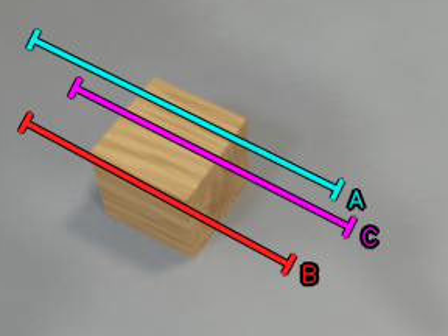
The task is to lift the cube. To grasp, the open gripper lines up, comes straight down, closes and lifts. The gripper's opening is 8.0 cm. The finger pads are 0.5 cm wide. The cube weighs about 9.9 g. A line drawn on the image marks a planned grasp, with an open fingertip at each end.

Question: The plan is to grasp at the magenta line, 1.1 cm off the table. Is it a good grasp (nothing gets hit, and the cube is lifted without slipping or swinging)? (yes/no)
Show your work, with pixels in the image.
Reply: Open fingertips: (75, 87) and (349, 227)
Way in: clear.
The fingers overlap it by 1.5 cm from their tips.
Width at the pads: 2.4 cm
Once gripped, the pads press on it head-on.
Weight: about 9.9 g
Center of mass: (174, 168), 0.8 cm horizontally from the middle of where it's gripped
The pads can hold that.
Answer: yes
